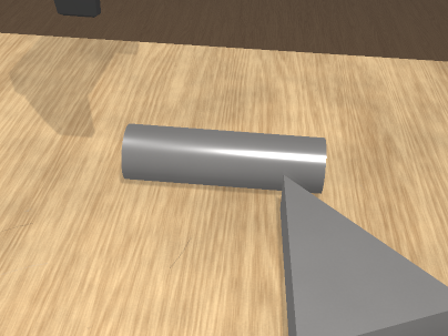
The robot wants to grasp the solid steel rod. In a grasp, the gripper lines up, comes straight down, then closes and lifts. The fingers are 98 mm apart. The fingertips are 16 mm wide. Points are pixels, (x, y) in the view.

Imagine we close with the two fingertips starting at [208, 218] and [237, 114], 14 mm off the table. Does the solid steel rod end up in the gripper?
Yes
